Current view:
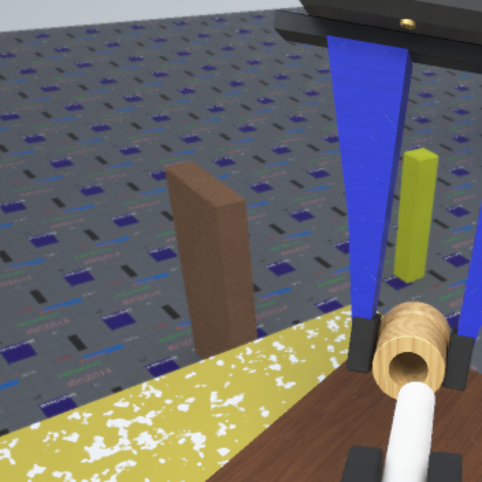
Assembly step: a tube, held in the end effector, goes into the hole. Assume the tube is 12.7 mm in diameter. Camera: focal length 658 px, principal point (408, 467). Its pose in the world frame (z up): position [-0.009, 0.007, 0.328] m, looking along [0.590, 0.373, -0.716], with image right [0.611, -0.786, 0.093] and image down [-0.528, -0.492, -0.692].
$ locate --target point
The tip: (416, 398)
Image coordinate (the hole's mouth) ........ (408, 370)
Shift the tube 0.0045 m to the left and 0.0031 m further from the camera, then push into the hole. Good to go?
Yes. It's already straight, so go ahead.
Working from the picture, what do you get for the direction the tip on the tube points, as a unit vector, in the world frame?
[0.83, 0.52, -0.19]
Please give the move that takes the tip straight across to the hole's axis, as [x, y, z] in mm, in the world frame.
[-2.9, 3.6, -2.9]
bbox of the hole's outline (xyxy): [388, 351, 428, 387]
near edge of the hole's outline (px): (411, 352)
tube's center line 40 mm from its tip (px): (407, 463)
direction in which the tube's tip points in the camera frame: [0.08, -0.56, 0.82]
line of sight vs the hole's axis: 26 deg
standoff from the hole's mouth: 0.0266 m
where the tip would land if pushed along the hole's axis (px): (421, 364)
